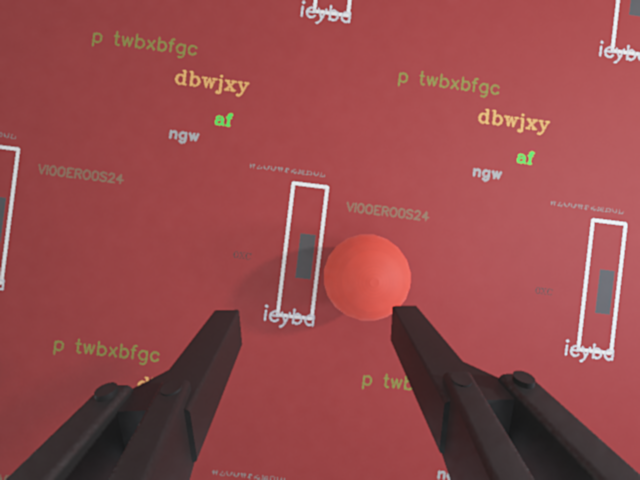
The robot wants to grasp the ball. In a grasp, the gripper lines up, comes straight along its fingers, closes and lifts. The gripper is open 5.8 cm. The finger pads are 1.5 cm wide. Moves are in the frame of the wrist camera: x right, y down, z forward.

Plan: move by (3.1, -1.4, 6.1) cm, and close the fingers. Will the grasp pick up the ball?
Yes.
